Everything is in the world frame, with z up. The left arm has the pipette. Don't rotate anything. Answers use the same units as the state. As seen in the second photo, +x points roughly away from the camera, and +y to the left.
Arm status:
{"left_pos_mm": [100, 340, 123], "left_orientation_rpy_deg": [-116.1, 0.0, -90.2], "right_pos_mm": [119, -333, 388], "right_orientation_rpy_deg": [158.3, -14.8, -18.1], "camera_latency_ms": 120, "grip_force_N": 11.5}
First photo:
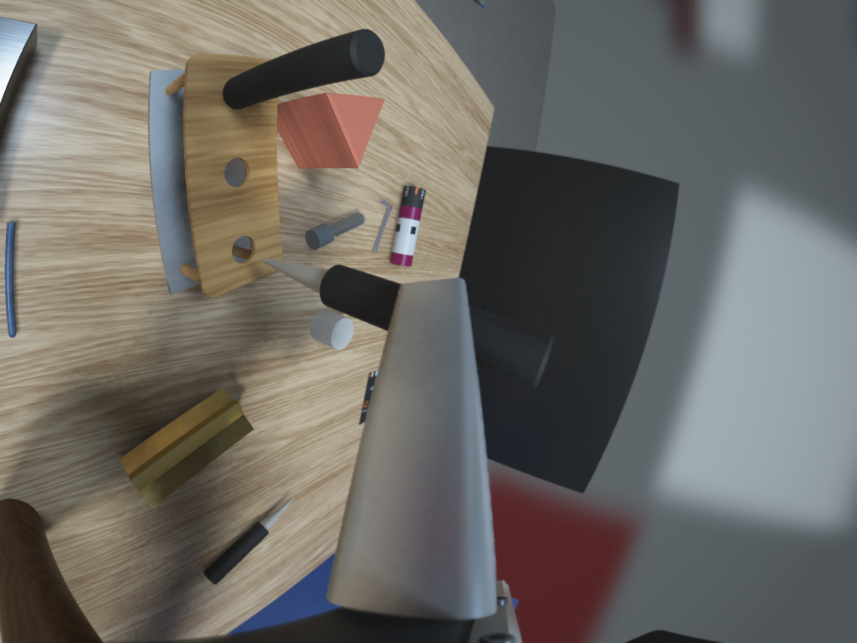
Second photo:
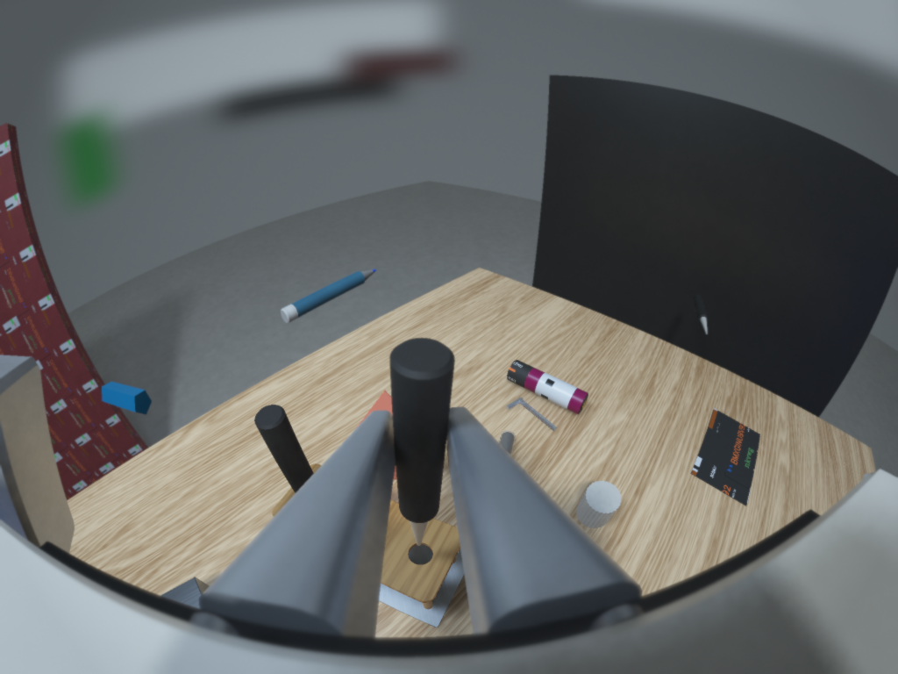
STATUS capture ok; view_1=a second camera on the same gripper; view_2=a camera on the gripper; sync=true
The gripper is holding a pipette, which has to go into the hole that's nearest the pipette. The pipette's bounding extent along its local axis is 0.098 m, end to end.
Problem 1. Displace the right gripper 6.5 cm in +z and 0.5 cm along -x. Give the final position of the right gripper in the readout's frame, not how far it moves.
[114, -333, 453]
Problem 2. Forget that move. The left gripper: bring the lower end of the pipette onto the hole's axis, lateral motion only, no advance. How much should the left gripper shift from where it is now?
[2, 0, 0]
